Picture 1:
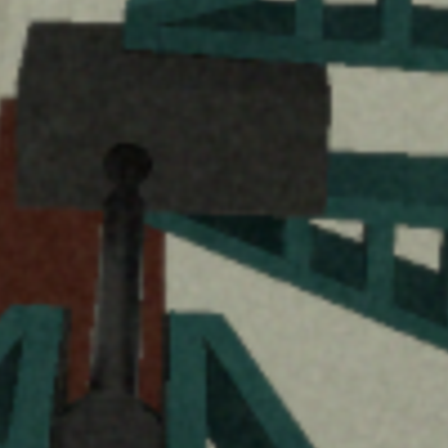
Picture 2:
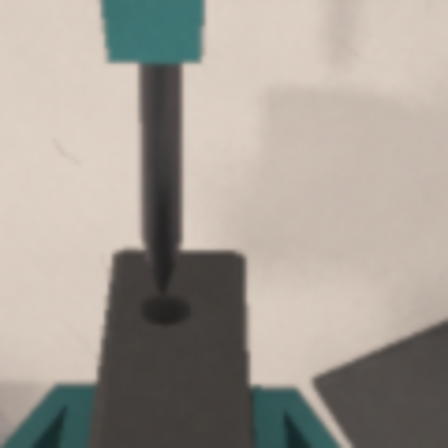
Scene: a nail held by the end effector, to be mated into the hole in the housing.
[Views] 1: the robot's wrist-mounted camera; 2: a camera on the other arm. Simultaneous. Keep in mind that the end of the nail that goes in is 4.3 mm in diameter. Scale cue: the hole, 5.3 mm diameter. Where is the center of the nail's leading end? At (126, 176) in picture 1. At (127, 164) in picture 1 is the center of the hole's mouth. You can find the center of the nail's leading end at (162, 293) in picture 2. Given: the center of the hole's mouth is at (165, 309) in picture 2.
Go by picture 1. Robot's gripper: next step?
It's lined up and straight, so slide it straight in.
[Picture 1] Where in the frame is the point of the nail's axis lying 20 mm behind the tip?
(119, 286)
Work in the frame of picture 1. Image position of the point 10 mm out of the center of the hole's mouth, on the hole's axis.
(124, 214)
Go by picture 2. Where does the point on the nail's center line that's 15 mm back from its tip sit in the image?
(161, 160)
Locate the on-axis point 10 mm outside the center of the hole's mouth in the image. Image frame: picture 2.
(165, 222)
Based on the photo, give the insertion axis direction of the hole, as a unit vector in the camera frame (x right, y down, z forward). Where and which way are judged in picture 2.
[0.00, 0.96, 0.30]
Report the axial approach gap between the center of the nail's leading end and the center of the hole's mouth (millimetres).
1.9
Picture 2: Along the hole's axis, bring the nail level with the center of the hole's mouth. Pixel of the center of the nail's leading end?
(162, 309)
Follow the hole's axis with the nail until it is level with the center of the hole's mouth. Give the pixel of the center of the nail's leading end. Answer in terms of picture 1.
(127, 167)
